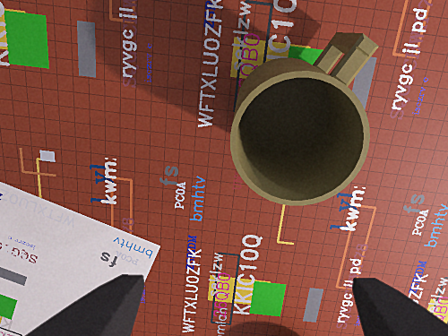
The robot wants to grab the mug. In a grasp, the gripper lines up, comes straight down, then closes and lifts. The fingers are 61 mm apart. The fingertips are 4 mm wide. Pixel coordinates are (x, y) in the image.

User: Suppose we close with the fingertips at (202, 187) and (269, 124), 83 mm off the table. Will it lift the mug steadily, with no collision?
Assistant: Yes
